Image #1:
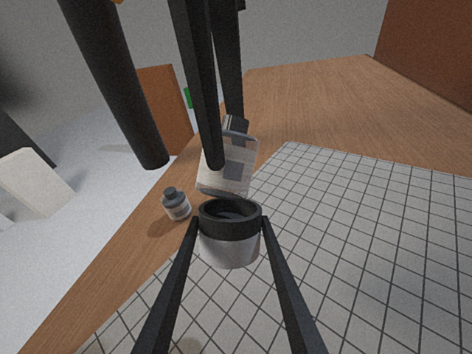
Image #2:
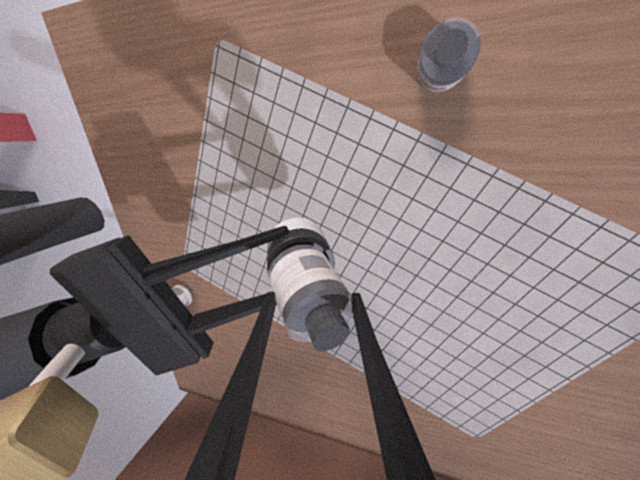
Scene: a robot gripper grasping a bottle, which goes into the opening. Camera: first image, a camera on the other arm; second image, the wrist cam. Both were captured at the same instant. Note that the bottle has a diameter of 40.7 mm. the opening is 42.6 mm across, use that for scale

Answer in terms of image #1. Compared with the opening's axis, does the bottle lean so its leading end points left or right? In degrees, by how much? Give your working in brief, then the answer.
Leading end at [221, 193]
50 mm back along its center line: [234, 129]
If it were straight, that would be at [221, 126]
The difference has a component of 13.2 px right
At about 1.37 px/mm, that's 13.2 / 1.37 = 9.6 mm
Its rear end leans asin(9.6 / 50) = 11° that way, so its leading end points left
So: left, 11 degrees
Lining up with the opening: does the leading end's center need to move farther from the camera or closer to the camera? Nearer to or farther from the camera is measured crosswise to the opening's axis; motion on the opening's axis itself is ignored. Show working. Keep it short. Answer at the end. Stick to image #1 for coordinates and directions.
Image #1: leading end at [221, 193], opening at [230, 207]
Image #2: leading end at [297, 268], opening at [301, 267]
Let g be the gap along the axis, d the offset away from image #1's camera, and s the offset to the right in image #1
s ≈ -7.5 mm
In image #1 it looks 10.0 mm out along the axis: 0.92 g + 0.38 d + 0.01 s = 10.0
In image #2 it looks -2.9 mm across the axis (right is positive): 0.98 d + 0.2 s = -2.9
Solving: g = 11.5 mm, d = -1.4 mm
So: farther
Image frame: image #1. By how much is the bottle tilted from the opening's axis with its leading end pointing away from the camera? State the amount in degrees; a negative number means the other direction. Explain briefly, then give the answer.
If it were straight, the bottle would be seen about 72° from end-on
It's seen about 80° from end-on
Its rear end leans 80 - 72 = 8° farther from the camera, so its leading end points closer to the camera
So: -8
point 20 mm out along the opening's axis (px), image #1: [230, 182]
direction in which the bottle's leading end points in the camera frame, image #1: [-0.21, 0.98, 0.07]
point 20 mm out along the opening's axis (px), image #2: [305, 283]
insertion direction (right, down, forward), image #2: [-0.18, -0.43, 0.89]
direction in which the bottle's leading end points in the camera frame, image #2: [-0.37, -0.52, 0.77]
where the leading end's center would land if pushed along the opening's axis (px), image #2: [296, 260]
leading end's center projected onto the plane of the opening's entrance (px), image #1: [220, 207]
